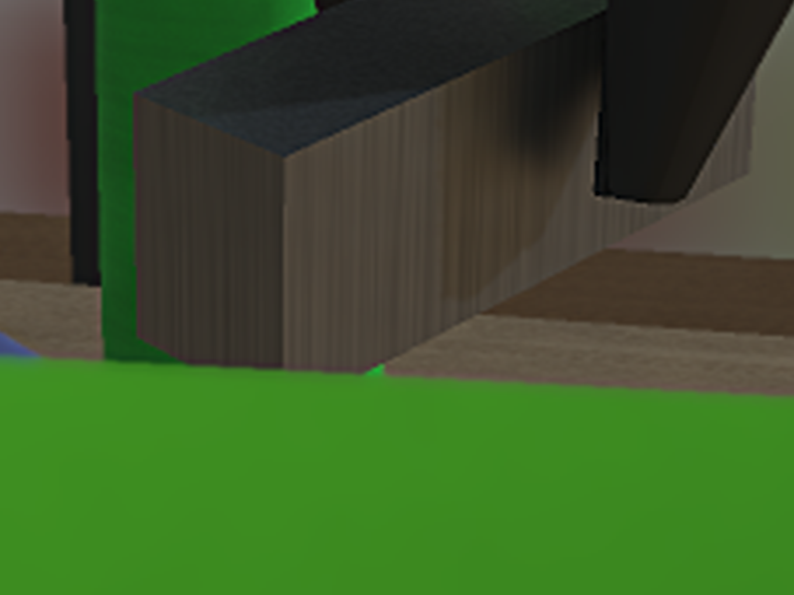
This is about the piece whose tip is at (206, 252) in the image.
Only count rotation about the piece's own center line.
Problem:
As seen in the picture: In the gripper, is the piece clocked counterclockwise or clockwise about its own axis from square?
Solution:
Clockwise
